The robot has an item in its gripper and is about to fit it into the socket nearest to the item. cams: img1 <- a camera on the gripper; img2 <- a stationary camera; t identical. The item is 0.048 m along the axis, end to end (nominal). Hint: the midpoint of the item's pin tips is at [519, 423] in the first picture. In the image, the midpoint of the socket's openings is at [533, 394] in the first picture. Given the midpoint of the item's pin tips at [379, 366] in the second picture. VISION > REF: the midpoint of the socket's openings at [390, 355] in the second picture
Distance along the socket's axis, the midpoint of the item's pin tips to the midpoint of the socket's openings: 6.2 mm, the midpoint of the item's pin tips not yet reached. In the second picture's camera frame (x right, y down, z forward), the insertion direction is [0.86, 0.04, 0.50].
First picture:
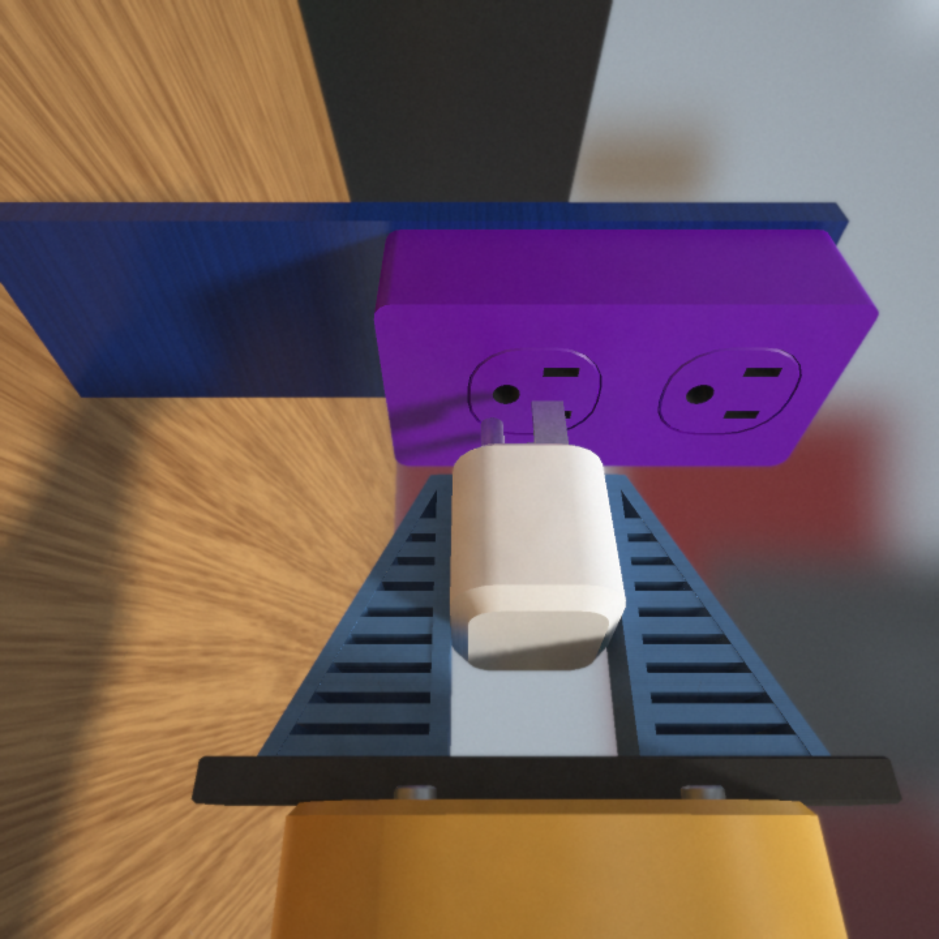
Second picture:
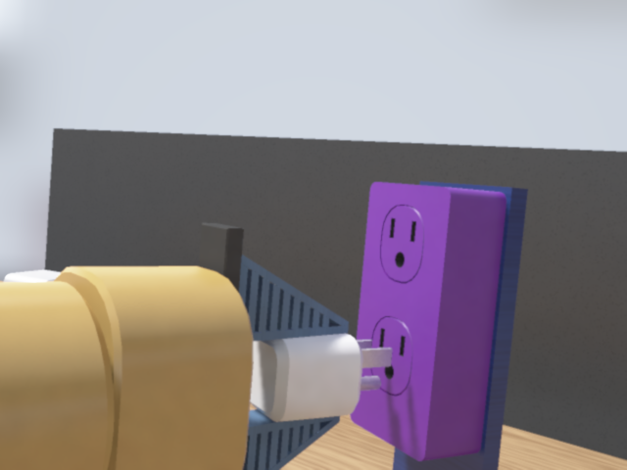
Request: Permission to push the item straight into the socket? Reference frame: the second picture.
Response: Not yet. Shift the item 3.7 mm toward the top of the picture and 1.4 mm away from the viewer. Then slide it straight in.
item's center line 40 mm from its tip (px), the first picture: [531, 596]
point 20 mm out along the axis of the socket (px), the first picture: [540, 467]
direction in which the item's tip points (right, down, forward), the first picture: [0.00, -0.79, 0.62]
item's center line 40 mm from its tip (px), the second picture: [281, 372]
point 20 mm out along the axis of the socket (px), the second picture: [344, 358]
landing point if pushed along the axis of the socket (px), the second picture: [393, 365]
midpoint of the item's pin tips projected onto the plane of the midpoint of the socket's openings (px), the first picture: [518, 402]
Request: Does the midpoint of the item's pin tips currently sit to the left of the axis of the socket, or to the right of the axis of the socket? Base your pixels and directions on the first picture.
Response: left
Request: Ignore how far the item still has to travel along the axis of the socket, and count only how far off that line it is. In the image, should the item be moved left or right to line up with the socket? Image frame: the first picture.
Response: Right
